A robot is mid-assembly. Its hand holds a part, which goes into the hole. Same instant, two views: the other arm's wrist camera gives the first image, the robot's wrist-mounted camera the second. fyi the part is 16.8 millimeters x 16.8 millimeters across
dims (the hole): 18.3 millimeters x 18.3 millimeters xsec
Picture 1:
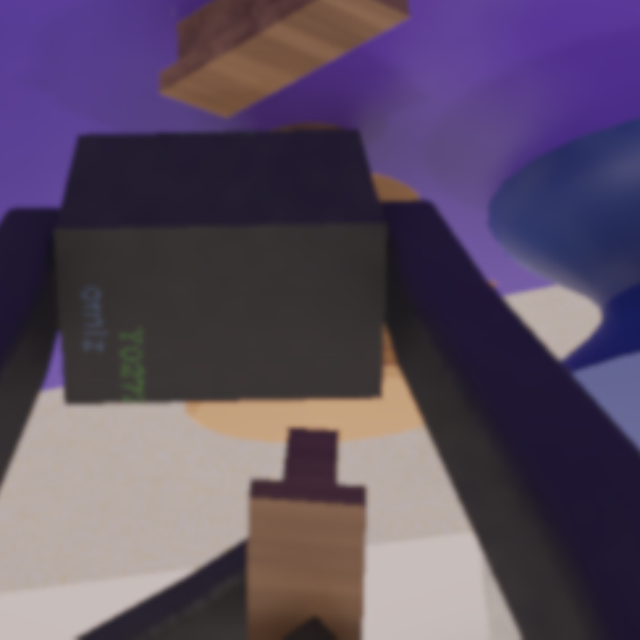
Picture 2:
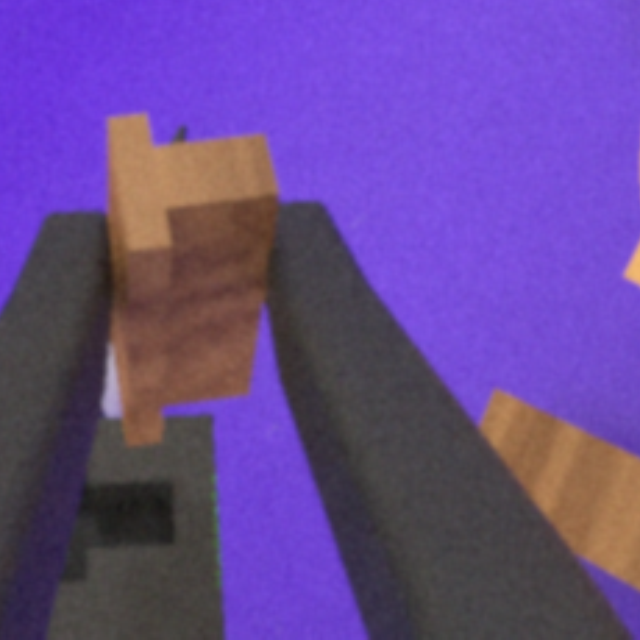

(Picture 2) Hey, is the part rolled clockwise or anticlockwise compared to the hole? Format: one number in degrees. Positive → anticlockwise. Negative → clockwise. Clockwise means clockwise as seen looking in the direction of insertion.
7.4
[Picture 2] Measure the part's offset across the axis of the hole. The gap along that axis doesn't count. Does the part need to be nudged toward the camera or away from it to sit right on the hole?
Toward it
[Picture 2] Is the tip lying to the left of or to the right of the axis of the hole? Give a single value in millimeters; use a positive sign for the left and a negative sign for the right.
-11.7
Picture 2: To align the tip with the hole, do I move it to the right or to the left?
left
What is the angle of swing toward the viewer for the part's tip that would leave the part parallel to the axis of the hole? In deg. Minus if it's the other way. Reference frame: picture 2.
0.6
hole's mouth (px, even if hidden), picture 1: [260, 339]
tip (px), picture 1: [310, 463]
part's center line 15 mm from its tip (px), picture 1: [309, 547]
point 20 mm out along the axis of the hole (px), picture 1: [261, 470]
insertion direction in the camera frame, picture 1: [-0.02, -0.96, -0.28]
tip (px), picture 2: [181, 376]
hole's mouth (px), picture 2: [110, 514]
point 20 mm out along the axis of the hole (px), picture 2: [100, 456]
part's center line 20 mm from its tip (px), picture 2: [186, 302]
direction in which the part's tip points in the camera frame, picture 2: [-0.02, 0.66, 0.75]
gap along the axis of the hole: 26.8 mm
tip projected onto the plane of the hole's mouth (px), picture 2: [186, 460]
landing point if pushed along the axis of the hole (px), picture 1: [310, 297]
